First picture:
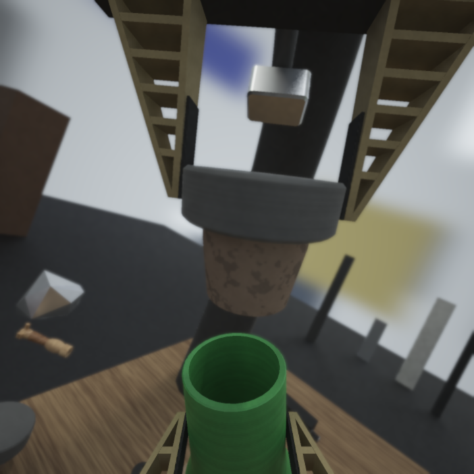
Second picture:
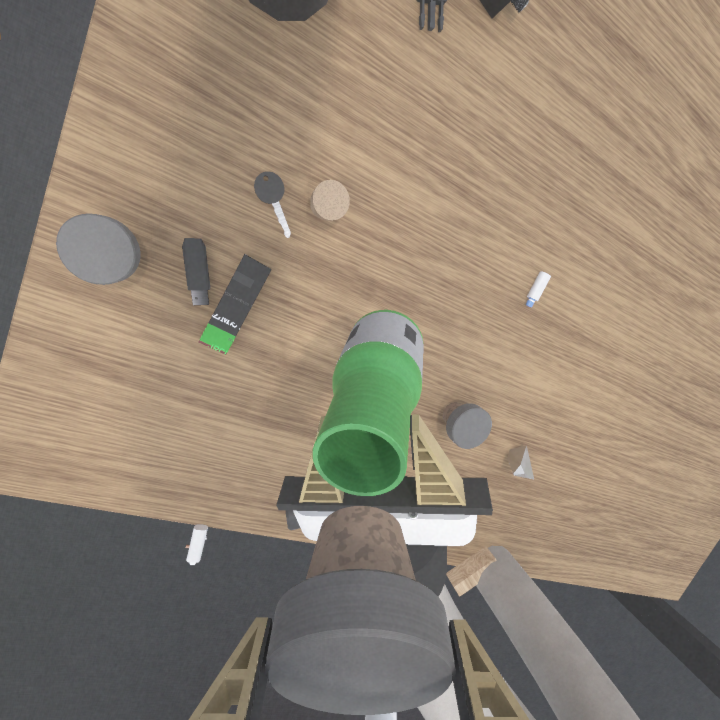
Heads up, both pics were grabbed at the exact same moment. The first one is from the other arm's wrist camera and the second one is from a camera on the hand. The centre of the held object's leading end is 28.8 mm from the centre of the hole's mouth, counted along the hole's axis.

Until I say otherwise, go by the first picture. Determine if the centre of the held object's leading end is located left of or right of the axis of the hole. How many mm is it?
right, 5.4 mm
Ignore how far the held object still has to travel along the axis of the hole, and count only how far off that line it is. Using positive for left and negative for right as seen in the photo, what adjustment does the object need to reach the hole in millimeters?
+5.4 mm
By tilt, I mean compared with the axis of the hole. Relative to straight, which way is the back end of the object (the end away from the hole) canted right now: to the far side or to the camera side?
Camera side
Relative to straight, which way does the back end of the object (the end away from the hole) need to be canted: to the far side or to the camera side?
Far side
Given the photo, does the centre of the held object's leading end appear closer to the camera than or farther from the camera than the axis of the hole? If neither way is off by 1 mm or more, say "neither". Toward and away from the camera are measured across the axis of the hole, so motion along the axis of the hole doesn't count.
closer
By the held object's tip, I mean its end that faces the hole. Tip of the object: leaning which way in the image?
Left
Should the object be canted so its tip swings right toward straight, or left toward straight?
Right
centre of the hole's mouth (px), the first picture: (234, 363)
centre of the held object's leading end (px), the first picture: (247, 292)
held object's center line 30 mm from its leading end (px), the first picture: (259, 201)
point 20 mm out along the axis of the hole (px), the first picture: (231, 313)
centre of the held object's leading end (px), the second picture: (361, 532)
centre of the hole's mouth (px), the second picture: (358, 462)
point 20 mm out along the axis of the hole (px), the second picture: (348, 504)
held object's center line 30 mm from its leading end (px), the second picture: (360, 641)
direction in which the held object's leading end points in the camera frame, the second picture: [0.01, -0.51, 0.86]
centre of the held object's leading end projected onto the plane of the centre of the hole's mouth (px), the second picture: (372, 467)
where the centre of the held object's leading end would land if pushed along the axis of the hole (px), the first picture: (249, 367)
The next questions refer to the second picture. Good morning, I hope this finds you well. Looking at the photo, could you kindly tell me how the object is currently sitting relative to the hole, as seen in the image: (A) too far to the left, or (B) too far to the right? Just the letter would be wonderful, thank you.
B
